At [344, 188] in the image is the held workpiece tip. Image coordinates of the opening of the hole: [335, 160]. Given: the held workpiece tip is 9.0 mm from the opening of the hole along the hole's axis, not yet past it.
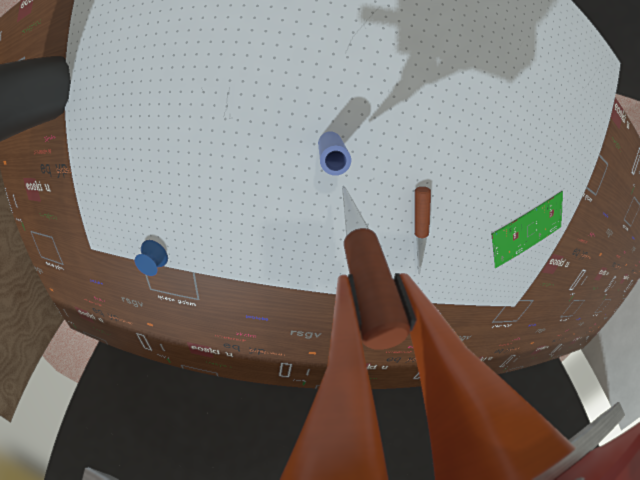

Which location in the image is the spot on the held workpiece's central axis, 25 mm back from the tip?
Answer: [351, 212]
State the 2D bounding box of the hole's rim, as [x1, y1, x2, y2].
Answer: [325, 150, 346, 170]
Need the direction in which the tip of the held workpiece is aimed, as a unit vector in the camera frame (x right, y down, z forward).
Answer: [-0.05, -0.61, 0.79]
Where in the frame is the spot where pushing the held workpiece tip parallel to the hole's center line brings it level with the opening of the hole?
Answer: [342, 182]
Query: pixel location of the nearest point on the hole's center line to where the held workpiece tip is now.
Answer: [337, 165]
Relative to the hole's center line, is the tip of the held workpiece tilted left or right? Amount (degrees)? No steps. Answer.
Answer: 1° left
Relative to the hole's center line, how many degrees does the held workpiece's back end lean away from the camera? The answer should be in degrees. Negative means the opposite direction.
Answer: 4
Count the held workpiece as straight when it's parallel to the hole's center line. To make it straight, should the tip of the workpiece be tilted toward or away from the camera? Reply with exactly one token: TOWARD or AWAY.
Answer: AWAY
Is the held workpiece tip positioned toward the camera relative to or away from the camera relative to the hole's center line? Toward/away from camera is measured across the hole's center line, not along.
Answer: away
